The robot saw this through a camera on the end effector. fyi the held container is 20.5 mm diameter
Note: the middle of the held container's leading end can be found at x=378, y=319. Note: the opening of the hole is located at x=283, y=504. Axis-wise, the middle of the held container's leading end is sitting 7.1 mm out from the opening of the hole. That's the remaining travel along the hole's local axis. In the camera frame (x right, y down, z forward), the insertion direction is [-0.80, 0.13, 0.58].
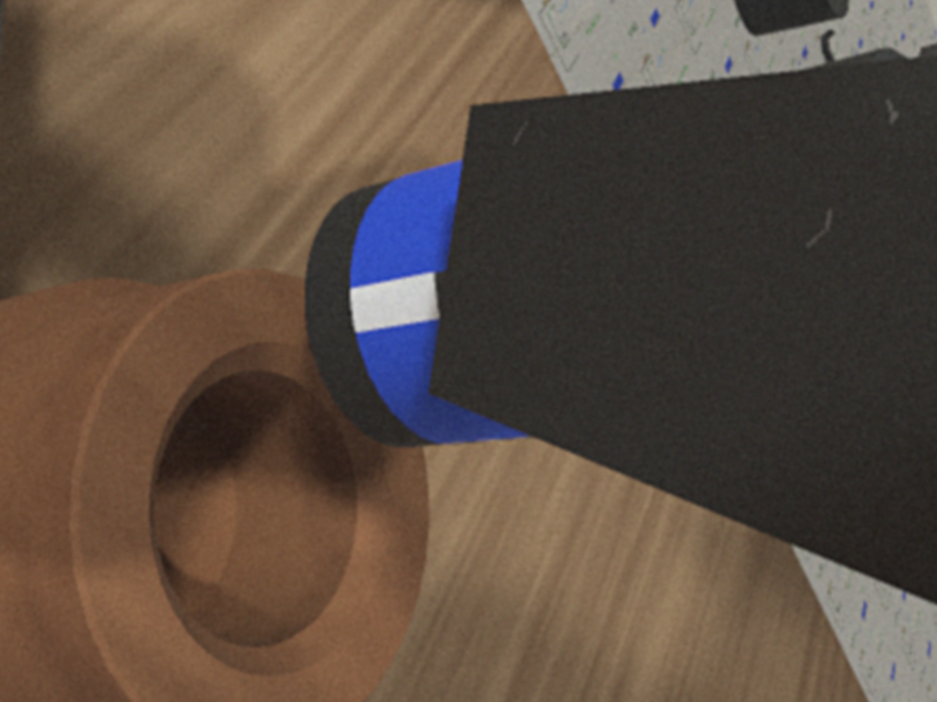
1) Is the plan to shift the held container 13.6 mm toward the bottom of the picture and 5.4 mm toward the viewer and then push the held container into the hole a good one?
Yes. It's already straight, so go ahead.
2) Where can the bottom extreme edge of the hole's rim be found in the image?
x=297, y=643
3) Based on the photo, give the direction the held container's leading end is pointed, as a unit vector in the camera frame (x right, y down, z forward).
[-0.80, 0.13, 0.58]
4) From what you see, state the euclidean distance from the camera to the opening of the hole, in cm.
8.9 cm
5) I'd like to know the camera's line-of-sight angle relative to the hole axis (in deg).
44°
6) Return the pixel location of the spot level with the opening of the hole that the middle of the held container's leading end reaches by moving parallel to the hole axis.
x=313, y=330
